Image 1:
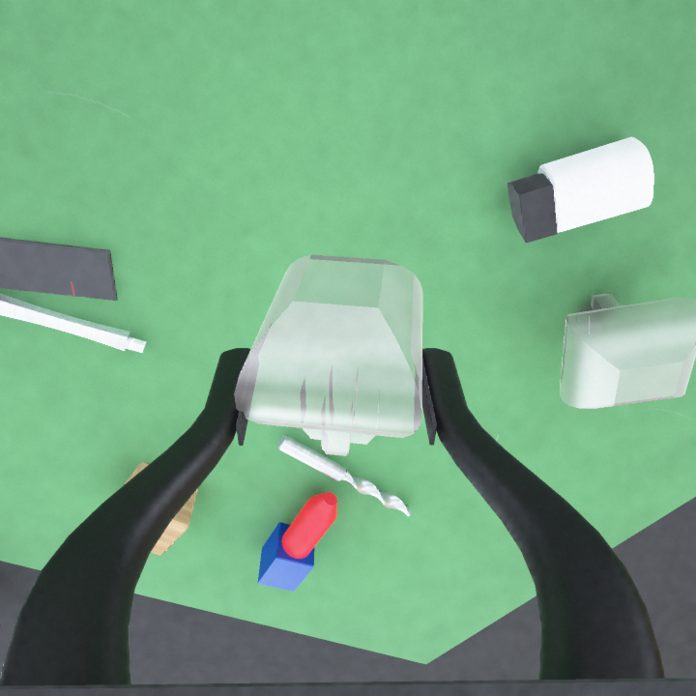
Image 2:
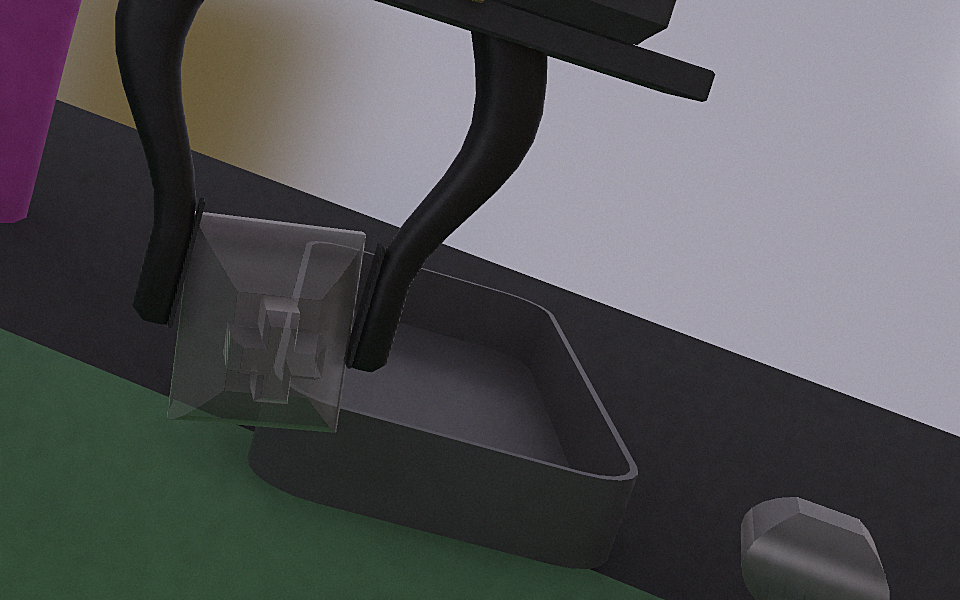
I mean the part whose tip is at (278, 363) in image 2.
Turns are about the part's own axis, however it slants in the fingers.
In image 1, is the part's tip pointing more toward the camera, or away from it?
Away
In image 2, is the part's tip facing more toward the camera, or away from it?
Toward
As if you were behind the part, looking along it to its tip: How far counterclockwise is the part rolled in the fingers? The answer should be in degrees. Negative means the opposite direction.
-8
